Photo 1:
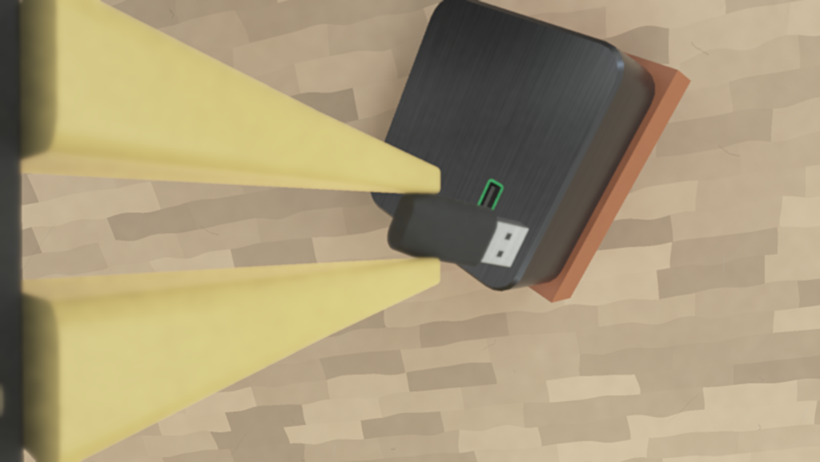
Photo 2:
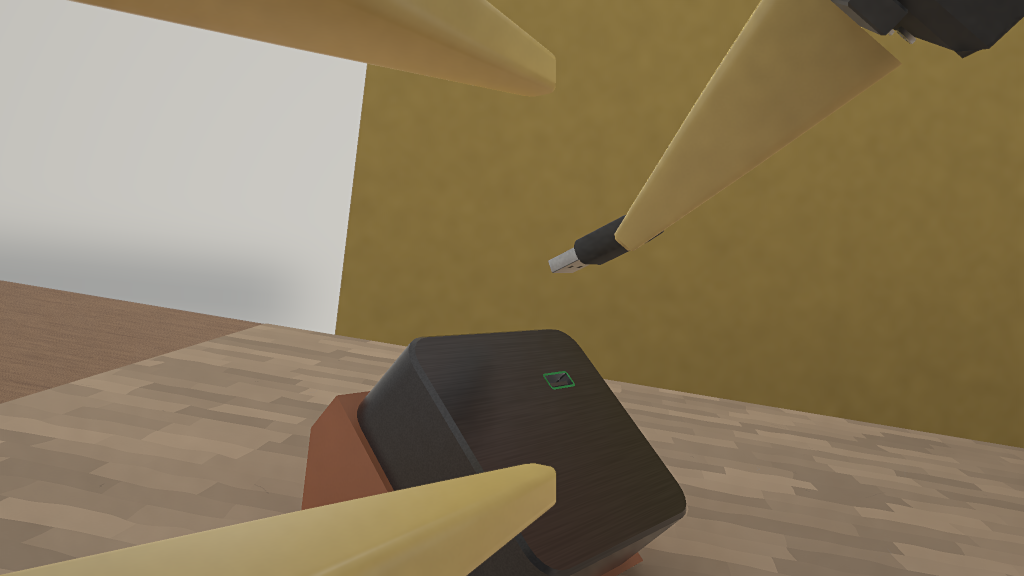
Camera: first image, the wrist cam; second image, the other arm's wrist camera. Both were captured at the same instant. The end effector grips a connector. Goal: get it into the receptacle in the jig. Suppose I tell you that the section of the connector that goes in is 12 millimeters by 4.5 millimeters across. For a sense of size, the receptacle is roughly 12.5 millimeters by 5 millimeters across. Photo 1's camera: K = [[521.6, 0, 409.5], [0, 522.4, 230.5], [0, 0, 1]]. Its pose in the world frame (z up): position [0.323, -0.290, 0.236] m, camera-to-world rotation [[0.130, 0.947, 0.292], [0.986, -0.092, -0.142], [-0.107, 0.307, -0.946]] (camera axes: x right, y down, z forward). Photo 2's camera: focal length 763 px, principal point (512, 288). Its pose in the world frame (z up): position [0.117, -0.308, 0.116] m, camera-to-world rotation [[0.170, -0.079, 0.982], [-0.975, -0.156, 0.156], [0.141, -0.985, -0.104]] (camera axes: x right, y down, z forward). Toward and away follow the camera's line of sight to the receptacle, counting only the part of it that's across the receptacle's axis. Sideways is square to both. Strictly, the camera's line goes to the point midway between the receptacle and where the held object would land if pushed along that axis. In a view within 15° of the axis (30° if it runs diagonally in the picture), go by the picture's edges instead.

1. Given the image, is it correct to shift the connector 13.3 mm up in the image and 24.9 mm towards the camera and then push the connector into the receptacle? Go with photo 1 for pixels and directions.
Not yet. That move goes the wrong way. Swing the connector's tail end 9° down in the image and 18° towards the camera, pivoting on its tip. Move the connector 13.3 mm up in the image and 24.9 mm away from the camera. Then guide it straight in.
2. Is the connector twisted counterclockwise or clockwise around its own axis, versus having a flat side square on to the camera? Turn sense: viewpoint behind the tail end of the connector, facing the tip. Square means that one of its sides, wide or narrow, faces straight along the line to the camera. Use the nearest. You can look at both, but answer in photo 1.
clockwise
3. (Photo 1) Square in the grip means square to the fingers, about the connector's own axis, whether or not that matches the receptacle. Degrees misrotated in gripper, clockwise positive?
+26°
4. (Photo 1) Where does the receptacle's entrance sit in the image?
(488, 200)
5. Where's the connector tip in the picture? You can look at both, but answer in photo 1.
(515, 244)
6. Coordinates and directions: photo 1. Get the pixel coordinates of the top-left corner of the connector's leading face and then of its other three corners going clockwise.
(519, 221), (529, 228), (510, 267), (501, 259)
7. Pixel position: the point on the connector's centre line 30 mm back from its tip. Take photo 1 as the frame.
(424, 225)
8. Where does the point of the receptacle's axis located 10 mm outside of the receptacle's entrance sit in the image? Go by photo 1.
(472, 199)
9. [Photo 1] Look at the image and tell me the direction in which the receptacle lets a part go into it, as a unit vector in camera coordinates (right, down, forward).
[0.66, -0.01, 0.76]
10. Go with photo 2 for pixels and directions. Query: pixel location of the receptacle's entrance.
(559, 380)
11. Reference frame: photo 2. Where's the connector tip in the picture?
(560, 267)
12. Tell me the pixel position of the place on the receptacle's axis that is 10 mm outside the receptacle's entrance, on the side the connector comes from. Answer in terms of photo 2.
(577, 361)
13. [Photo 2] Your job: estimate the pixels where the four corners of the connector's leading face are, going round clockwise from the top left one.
(547, 260), (567, 261), (572, 273), (551, 273)
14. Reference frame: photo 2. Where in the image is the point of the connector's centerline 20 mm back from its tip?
(607, 243)
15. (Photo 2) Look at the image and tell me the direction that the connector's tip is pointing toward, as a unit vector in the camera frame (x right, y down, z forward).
[-0.73, 0.37, 0.58]
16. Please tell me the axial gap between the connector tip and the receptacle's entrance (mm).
25.3 mm
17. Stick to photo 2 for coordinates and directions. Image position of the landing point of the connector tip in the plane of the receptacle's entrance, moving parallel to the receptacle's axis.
(515, 316)
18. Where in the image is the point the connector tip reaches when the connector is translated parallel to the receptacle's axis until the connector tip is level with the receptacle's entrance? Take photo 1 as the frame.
(556, 242)
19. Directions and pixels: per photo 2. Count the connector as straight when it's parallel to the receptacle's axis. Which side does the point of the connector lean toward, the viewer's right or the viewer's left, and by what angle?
The viewer's left, 18°
